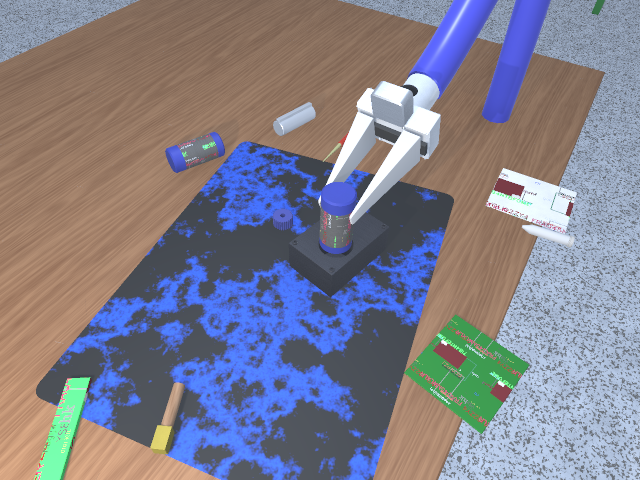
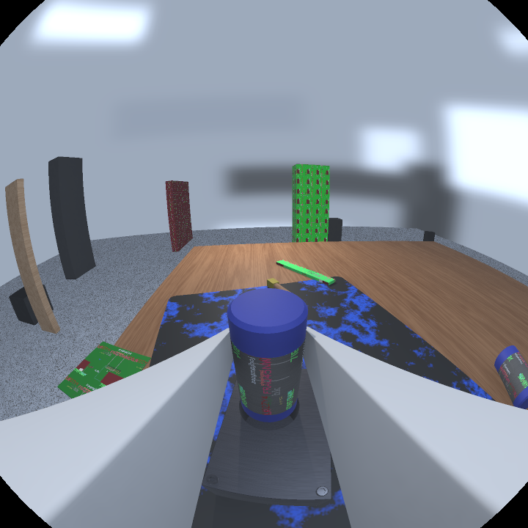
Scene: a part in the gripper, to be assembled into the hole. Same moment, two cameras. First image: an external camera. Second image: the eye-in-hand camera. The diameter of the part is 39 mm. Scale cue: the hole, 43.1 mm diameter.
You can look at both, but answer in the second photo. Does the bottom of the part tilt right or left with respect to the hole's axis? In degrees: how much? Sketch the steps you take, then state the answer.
Bottom at (269, 400)
50 mm back along its center line: (268, 352)
If it were straight, that would be at (268, 352)
The difference has a component of 0.1 px right
At about 1.81 px/mm, that's 0.1 / 1.81 = 0.1 mm
Its top leans asin(0.1 / 50) = 0° that way
=> 0°
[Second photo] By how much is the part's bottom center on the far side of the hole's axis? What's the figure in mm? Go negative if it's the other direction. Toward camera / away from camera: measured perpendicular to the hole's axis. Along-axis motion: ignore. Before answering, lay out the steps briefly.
The second photo: bottom at (269, 400), hole at (269, 404)
The first photo: bottom at (335, 242), hole at (336, 244)
Let g be the gap along the axis, d the offset away from the second photo's camera, and s the offset to the right in the second photo
s ≈ -0.1 mm
In the second photo it looks 3.4 mm out along the axis: 0.53 g + 0.85 d = 3.4
In the first photo it looks 1.6 mm out along the axis: 0.67 g - 0.64 d + 0.38 s = 1.6
Solving: g = 3.9 mm, d = 1.6 mm
=> 1.6
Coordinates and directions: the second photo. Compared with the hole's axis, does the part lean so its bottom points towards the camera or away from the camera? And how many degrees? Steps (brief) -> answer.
Bottom at (269, 400)
50 mm back along its center line: (268, 352)
If it were straight, that would be at (268, 352)
The difference has a component of 0.0 px towards the camera
At about 1.22 px/mm, that's 0.0 / 1.22 = 0.0 mm
Its top leans asin(0.0 / 50) = 0° that way
=> 0°
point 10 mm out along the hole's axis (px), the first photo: (336, 238)
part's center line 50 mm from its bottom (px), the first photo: (337, 213)
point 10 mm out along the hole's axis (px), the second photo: (269, 397)
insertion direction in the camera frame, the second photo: [0.02, 0.94, 0.33]
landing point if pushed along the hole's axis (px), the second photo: (269, 403)
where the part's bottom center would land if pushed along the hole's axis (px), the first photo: (335, 244)
